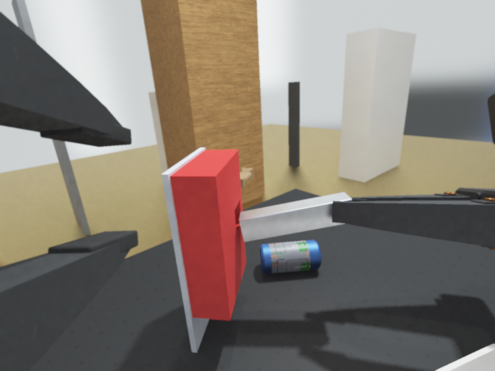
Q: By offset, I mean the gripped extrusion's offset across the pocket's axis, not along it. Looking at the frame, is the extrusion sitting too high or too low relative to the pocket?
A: Too low

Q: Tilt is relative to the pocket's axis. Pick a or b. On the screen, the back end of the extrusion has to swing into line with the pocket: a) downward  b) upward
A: a
